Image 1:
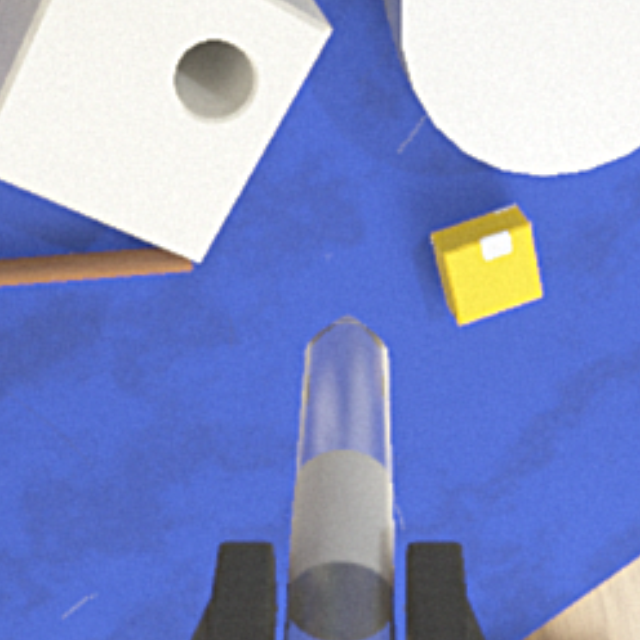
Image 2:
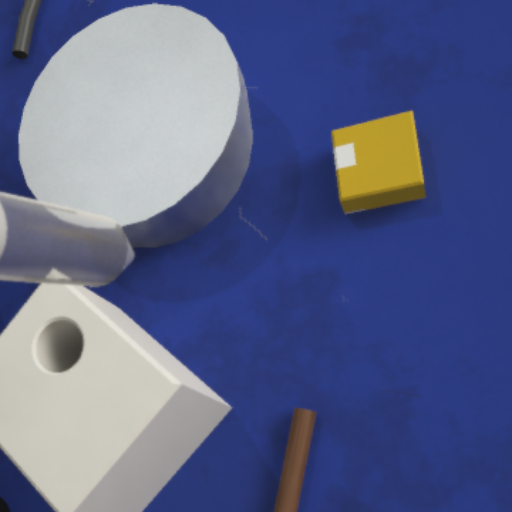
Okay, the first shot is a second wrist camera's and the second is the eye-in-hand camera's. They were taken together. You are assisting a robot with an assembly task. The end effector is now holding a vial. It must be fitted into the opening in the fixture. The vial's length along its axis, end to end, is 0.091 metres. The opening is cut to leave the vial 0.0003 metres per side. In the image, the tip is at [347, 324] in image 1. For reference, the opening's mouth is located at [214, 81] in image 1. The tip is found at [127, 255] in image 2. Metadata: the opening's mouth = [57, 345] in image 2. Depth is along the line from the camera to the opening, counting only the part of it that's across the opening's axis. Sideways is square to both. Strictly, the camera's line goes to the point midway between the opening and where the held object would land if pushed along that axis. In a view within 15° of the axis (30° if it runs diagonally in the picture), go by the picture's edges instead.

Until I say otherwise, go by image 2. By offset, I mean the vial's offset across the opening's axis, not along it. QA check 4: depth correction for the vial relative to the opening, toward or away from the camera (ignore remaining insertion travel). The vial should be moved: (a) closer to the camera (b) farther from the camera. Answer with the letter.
b
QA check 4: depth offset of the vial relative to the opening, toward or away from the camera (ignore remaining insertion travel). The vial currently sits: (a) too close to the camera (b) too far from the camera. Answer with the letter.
a
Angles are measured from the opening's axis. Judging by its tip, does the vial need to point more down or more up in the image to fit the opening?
down
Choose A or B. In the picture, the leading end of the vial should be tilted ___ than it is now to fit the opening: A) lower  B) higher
A
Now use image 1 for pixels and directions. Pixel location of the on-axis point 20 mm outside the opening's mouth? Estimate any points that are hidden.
[235, 130]
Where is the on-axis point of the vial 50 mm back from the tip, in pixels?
[342, 512]
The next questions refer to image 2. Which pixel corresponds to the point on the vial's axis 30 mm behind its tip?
[34, 241]
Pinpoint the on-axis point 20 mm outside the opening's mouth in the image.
[13, 327]
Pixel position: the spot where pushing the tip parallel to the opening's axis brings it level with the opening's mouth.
[181, 297]
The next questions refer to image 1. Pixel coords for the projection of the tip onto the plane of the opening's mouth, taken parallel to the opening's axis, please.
[307, 235]
